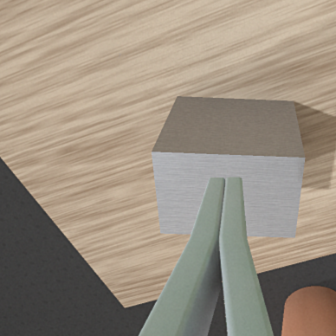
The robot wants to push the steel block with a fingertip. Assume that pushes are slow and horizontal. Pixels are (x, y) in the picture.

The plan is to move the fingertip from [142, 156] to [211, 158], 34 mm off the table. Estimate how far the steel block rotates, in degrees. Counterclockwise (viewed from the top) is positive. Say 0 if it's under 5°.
0

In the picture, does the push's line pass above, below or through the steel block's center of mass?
Through it
